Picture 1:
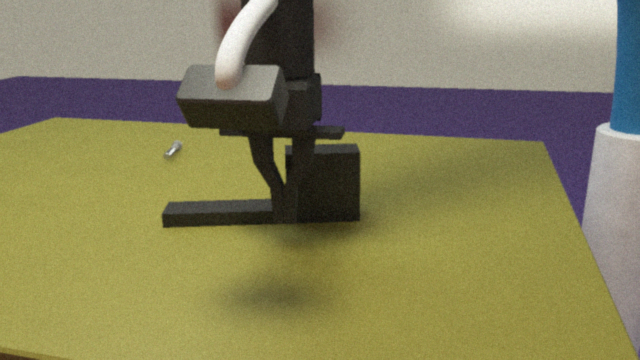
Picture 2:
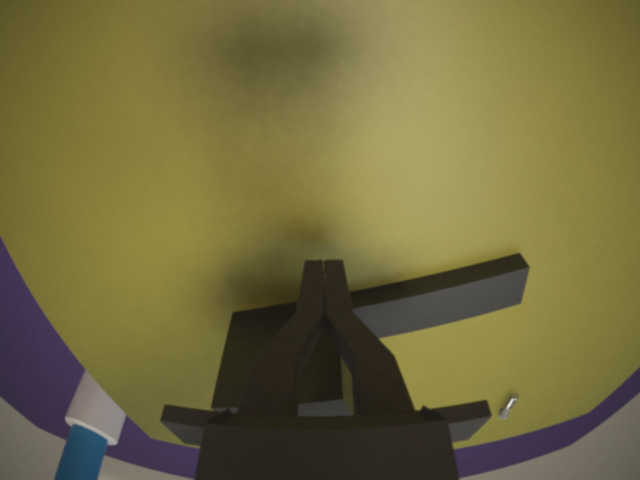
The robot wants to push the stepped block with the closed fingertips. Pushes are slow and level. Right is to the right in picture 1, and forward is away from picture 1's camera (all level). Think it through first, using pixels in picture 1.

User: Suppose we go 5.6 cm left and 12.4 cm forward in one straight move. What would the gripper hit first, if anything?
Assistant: Path of the gripper's tip: (285, 221) to (235, 173)
Height above the table: 1.5 cm to 1.5 cm
After 3.1 cm, a finger hits the stepped block at (284, 154).
Answer: The stepped block
